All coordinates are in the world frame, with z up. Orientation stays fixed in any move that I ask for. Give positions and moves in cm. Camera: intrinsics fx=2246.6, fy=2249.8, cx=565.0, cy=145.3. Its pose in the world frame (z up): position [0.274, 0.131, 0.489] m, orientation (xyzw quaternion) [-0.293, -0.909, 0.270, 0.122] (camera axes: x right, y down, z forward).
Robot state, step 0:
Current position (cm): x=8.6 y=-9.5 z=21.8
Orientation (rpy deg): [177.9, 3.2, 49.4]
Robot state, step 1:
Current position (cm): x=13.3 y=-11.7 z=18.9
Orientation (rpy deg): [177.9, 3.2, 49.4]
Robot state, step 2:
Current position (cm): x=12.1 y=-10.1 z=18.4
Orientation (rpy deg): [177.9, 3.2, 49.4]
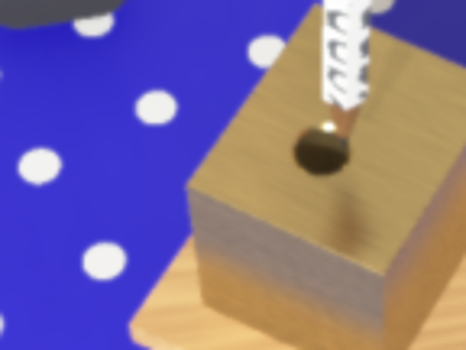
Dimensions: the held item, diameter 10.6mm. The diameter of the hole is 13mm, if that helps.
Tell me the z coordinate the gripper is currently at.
18.4
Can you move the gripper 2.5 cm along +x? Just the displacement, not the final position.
x=2.5 y=0.0 z=0.0
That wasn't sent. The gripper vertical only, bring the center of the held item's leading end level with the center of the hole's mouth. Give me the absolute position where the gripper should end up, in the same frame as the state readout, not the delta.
x=12.1 y=-10.1 z=17.7
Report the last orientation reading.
[177.9, 3.2, 49.4]
